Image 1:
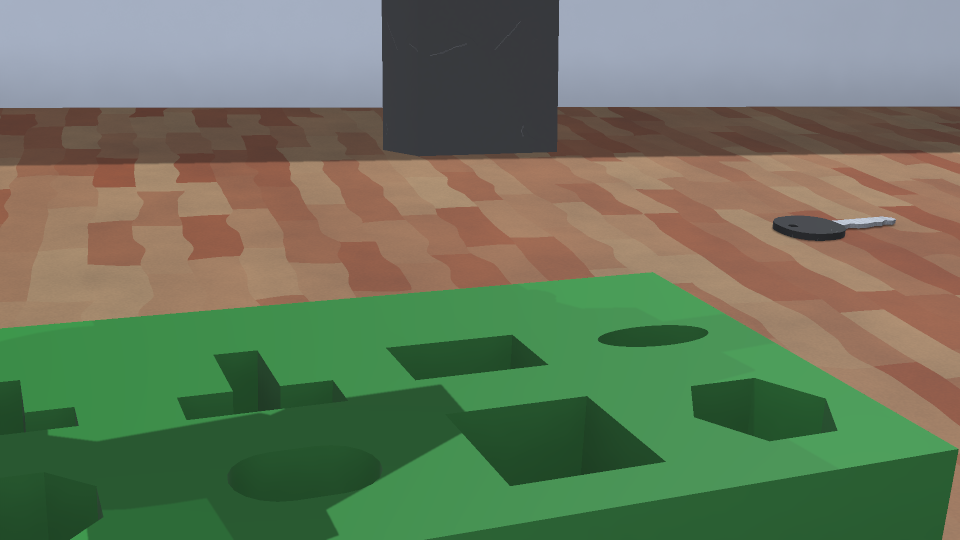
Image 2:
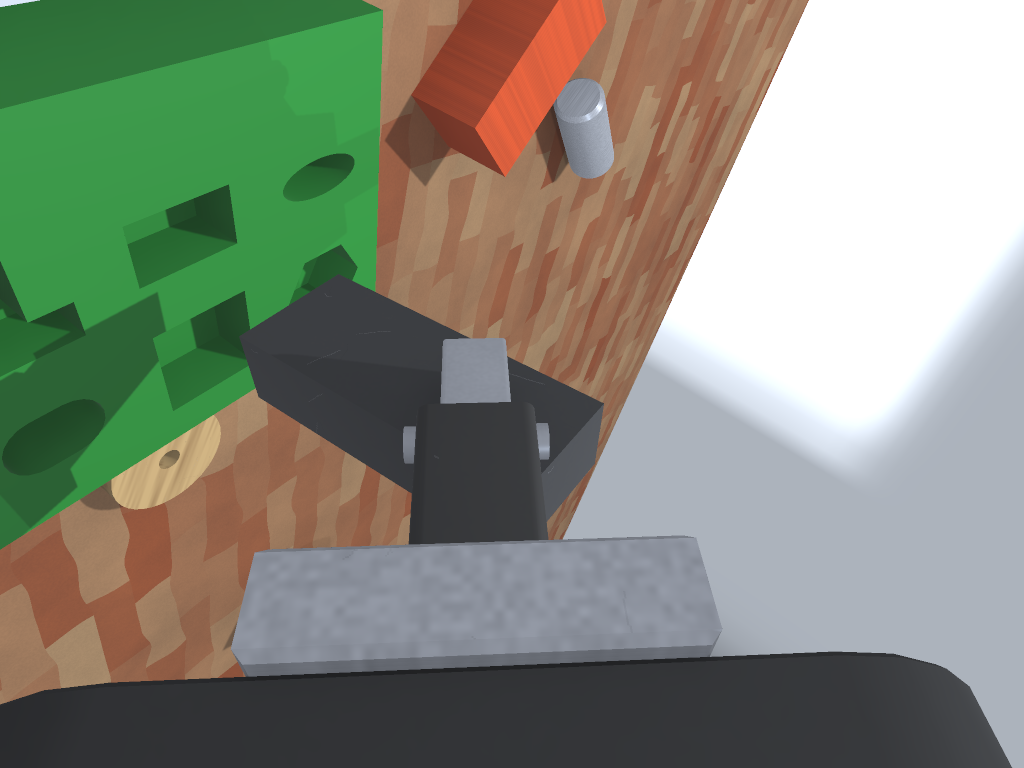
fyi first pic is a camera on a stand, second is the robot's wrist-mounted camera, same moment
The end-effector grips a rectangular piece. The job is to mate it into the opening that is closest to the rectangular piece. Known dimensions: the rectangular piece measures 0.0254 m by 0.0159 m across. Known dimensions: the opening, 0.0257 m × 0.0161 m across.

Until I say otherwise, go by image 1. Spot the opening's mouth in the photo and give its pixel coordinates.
(466, 356)
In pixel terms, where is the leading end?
(469, 150)
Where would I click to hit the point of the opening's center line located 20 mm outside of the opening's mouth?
(471, 251)
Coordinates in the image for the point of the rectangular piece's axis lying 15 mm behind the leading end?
(469, 61)
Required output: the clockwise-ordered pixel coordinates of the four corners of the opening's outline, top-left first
(385, 347), (512, 334), (548, 364), (415, 380)
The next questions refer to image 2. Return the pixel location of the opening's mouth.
(184, 235)
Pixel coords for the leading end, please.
(299, 334)
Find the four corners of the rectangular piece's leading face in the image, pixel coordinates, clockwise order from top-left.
(239, 336), (338, 274), (349, 333), (258, 397)
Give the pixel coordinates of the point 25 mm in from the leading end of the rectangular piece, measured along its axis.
(389, 384)
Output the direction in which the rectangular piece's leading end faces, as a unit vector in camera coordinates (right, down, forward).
[-0.81, -0.41, 0.41]
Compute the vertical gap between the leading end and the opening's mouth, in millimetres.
38.8
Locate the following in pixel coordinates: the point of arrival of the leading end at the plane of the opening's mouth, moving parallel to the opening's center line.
(178, 248)
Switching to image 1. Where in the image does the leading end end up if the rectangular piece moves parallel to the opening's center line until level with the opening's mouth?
(459, 361)
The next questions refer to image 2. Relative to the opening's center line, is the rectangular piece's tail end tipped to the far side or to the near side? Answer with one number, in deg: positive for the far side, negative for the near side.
-6.3
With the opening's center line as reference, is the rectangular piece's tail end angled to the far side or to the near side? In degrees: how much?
6.3° to the near side
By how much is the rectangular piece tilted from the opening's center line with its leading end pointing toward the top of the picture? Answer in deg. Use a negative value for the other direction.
-5.2
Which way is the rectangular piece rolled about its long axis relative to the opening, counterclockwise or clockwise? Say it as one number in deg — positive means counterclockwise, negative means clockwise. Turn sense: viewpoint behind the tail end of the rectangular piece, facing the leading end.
2.5
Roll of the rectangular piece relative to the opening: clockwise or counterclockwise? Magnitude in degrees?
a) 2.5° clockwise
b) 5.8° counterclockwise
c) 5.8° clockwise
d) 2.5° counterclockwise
d
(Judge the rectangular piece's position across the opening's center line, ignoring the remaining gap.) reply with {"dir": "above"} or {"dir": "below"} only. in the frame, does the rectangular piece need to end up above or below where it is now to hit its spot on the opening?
{"dir": "above"}
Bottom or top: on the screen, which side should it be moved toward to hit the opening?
top
